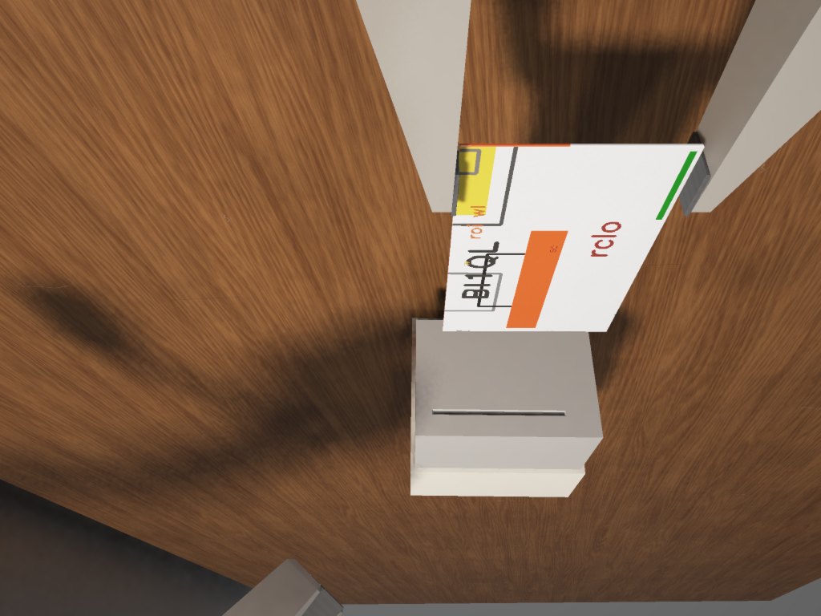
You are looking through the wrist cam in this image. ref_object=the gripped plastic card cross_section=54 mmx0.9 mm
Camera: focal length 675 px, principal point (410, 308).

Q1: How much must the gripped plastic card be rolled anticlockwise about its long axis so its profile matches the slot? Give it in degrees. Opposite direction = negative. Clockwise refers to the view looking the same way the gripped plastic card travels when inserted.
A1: -1
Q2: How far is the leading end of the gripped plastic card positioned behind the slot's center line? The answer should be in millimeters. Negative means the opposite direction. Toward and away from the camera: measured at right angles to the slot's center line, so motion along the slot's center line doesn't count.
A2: 2
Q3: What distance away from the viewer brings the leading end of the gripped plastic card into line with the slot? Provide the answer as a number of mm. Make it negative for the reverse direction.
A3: -2
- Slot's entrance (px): (499, 412)
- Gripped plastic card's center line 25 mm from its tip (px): (536, 290)
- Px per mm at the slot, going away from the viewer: 2.2
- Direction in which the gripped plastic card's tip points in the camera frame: [0.00, 0.50, 0.86]
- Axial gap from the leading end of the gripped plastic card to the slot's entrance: 67 mm
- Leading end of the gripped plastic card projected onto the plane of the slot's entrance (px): (500, 408)
